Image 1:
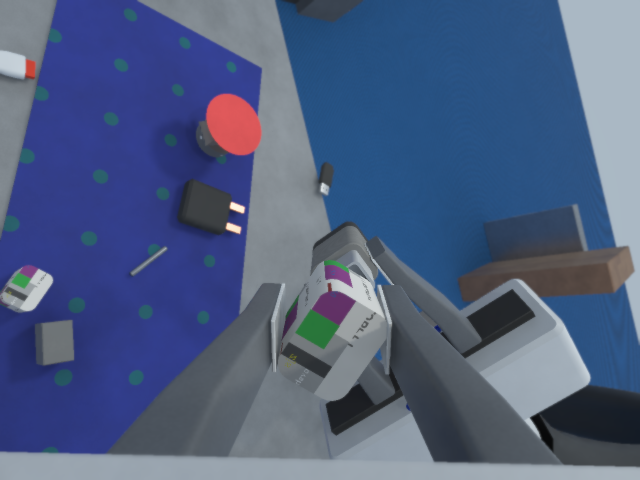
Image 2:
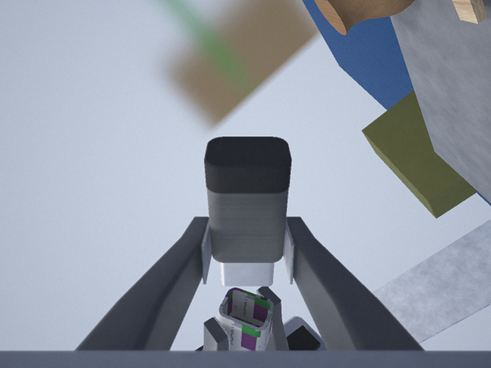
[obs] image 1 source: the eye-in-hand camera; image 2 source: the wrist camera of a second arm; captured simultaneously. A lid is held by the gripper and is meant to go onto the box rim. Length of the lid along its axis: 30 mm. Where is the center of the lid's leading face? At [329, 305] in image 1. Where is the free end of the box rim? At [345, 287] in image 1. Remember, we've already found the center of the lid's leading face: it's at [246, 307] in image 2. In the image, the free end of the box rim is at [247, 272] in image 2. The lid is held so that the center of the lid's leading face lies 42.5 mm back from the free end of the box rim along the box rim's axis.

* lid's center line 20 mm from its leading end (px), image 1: [331, 331]
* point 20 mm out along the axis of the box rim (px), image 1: [347, 306]
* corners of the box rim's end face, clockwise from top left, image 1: [313, 288], [356, 259], [377, 287], [334, 315]
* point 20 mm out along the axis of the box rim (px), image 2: [247, 301]
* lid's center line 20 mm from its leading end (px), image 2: [244, 328]
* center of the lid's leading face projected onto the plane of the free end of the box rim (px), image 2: [246, 252]
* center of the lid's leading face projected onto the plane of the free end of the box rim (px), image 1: [328, 264]
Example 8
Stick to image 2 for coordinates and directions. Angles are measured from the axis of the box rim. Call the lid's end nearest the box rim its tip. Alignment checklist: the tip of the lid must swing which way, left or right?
left
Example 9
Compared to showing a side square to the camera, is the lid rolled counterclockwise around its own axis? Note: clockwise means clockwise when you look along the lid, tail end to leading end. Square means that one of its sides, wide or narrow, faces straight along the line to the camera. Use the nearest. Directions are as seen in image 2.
yes
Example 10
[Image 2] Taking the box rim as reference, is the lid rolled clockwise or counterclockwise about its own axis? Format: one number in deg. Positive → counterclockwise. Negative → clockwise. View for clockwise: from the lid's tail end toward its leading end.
22
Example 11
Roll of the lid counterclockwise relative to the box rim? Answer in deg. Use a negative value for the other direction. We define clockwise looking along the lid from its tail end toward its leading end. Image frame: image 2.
22
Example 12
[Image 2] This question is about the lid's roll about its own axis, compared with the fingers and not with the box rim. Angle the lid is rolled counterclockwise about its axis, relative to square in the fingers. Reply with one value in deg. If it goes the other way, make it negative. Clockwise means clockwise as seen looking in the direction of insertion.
-32
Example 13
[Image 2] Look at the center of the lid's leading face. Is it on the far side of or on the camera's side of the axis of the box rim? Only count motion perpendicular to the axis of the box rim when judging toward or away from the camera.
far side
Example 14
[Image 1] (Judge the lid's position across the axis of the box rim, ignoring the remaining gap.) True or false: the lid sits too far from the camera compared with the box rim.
False
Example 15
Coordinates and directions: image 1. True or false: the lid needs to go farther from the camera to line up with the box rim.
True
